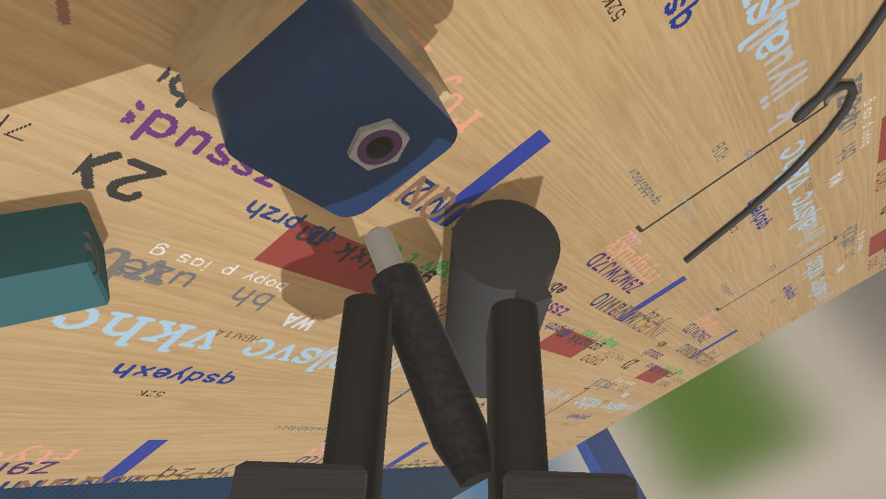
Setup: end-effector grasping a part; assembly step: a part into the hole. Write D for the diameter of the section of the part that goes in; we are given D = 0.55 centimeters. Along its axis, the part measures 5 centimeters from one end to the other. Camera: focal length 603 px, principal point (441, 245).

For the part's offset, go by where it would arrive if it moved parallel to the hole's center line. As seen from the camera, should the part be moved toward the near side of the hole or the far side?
near
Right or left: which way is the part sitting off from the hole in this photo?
left
